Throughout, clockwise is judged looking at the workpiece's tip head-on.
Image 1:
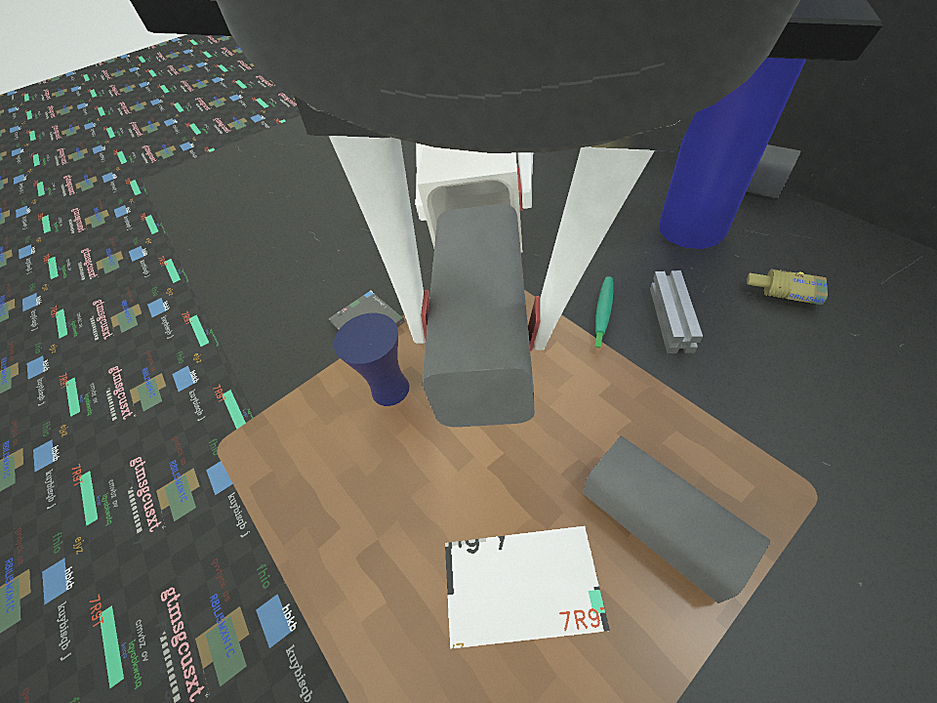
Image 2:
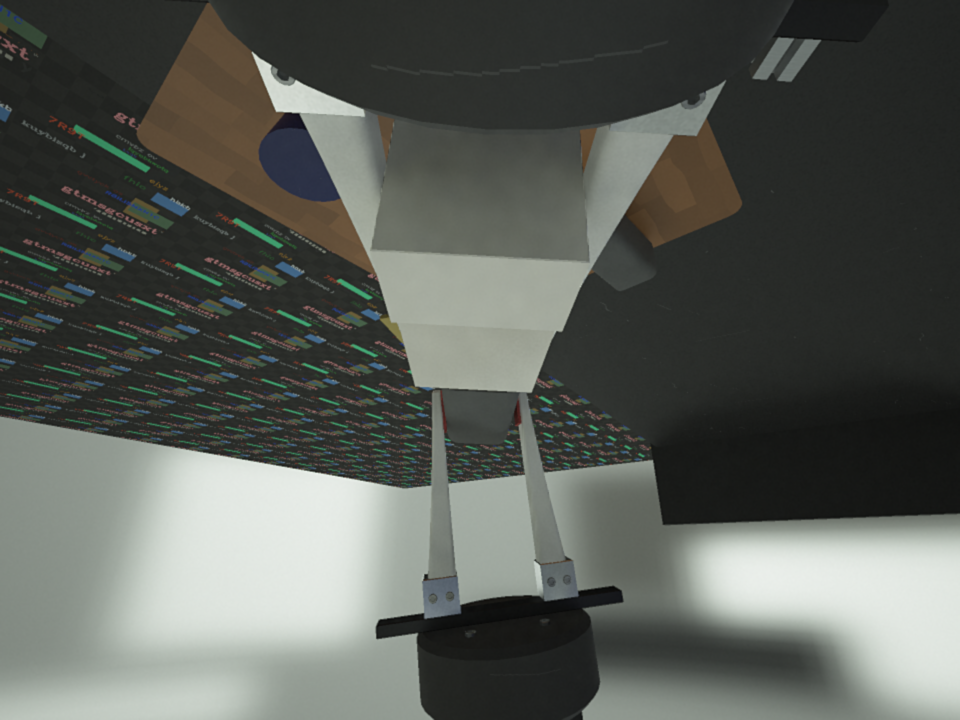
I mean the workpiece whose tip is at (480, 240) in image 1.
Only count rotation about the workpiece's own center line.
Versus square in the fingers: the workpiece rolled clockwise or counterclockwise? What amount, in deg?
9° clockwise
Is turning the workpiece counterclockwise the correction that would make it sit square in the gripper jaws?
yes
